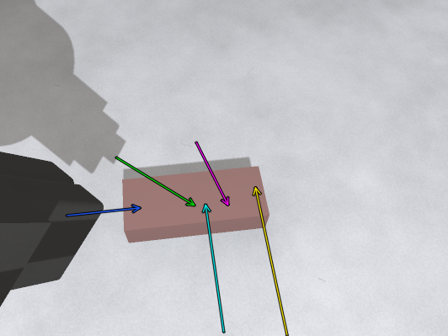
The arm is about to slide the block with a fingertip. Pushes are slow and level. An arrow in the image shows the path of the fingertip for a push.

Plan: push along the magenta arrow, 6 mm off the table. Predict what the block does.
It slides, and turns clockwise by about 40° (seen from above).
